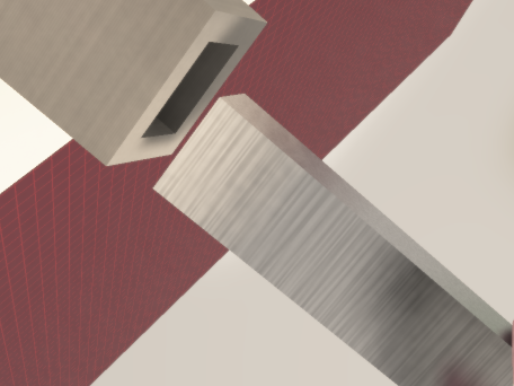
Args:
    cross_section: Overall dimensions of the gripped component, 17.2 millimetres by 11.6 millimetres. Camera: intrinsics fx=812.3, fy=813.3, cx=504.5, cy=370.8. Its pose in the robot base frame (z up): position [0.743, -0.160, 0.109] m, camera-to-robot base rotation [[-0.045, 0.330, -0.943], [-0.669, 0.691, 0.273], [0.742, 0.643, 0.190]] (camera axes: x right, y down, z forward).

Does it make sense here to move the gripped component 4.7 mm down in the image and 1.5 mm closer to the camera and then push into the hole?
No. That move goes the wrong way. Swing the gripped component's rear end 3° closer to the camera, pivoting on its tip. Shift the gripped component 4.7 mm up in the image and 1.5 mm closer to the camera. Then guide it straight in.

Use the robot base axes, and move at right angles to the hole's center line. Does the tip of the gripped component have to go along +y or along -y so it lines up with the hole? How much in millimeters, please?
5.0 mm -y

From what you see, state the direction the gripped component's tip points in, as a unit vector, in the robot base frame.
[0.05, 0.00, -1.00]

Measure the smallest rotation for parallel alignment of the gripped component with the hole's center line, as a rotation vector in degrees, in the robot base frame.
[0, 3, 0]

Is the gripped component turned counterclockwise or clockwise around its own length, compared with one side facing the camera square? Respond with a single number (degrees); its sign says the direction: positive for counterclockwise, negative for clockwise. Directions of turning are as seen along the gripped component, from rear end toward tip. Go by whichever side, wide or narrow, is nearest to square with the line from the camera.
18

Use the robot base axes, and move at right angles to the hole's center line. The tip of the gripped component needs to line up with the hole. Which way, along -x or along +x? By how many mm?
0.1 mm +x
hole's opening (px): [191, 90]
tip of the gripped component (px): [199, 139]
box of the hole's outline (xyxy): [140, 41, 239, 138]
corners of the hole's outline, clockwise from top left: [209, 41], [239, 45], [175, 133], [140, 138]
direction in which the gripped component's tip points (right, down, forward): [-0.74, -0.63, -0.24]
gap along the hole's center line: 5.0 mm
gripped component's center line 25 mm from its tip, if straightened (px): [329, 250]
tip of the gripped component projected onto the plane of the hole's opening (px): [172, 116]
